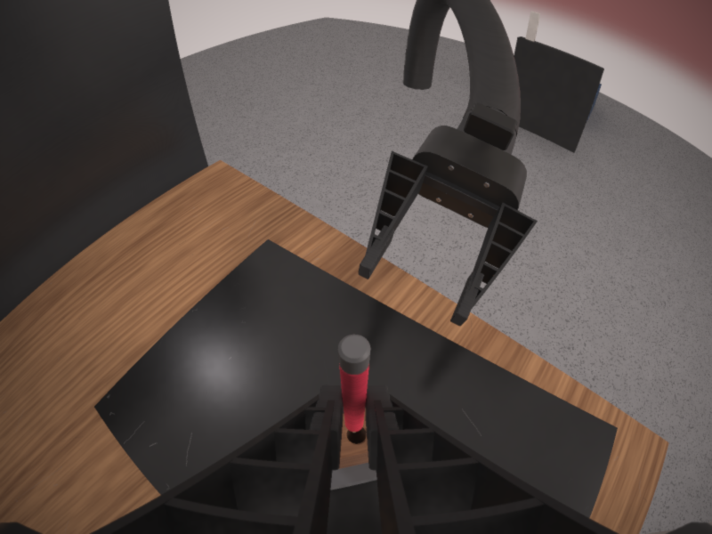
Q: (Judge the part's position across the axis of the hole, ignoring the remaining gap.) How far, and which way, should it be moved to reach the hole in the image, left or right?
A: 1 mm right

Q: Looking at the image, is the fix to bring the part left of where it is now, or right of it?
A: The fix is to bring it right.
